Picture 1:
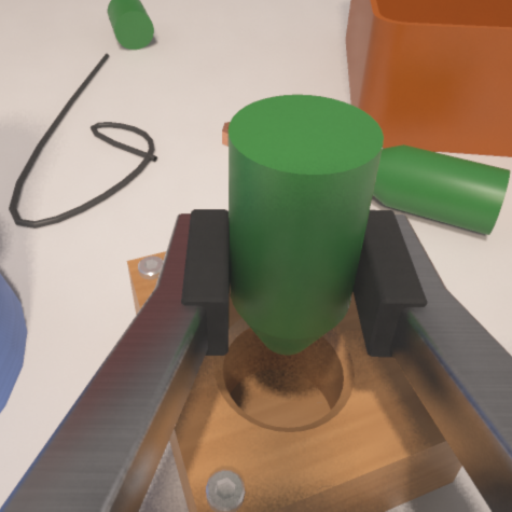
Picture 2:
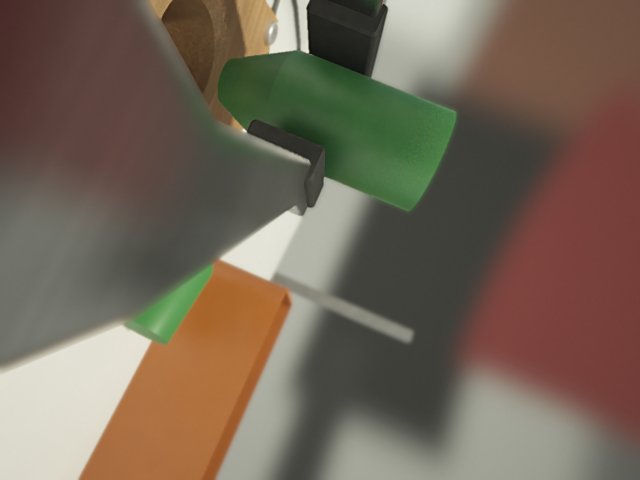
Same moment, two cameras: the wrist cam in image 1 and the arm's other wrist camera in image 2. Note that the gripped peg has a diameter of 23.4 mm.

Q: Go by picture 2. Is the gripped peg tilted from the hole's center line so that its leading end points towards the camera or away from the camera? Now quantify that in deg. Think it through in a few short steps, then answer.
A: If it were straight, the gripped peg would be seen about 66° from end-on
It's seen about 66° from end-on
Its rear end leans 66 - 66 = 0°
=> 0°

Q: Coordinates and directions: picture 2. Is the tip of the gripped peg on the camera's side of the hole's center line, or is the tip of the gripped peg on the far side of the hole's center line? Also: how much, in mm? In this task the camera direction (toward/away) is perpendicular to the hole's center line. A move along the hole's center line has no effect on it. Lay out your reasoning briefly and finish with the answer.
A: Picture 2: leading end at x=228, y=81, hole at x=192, y=64
Picture 1: leading end at x=285, y=333, hole at x=283, y=364
Let g be the gap along the axis, d the offset away from picture 2's camera, and s the offset downward in picture 2
s ≈ 0.5 mm
In picture 2 it looks 8.2 mm out along the axis: 0.87 g + 0.49 d = 8.2
In picture 1 it looks -0.2 mm across the axis (right is positive): -0.55 d + 0.83 s = -0.2
Solving: g = 8.8 mm, d = 1.1 mm
=> 1.1 mm to the far side

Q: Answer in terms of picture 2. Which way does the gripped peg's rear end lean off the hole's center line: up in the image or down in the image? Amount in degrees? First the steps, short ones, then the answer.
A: Leading end at x=228, y=81
30 mm back along its center line: x=348, y=130
If it were straight, that would be at x=348, y=130
The difference has a component of 0.2 px up in the image
At about 4.63 px/mm, that's 0.2 / 4.63 = 0.0 mm
Its rear end leans asin(0.0 / 30) = 0° that way
=> 0°
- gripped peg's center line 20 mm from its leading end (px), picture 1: x=291, y=266
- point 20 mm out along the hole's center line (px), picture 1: x=289, y=303
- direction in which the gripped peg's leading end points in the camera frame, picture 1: [0.00, 0.80, 0.61]
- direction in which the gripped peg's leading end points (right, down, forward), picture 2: [-0.92, -0.39, 0.05]
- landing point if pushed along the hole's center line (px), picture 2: x=194, y=67
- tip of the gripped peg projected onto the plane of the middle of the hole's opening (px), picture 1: x=282, y=358

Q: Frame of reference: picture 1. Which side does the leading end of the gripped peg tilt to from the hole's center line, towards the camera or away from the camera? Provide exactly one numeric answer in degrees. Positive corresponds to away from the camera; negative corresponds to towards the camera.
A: 0

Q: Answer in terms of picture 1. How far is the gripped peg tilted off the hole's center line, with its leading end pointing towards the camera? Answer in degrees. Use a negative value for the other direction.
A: 0
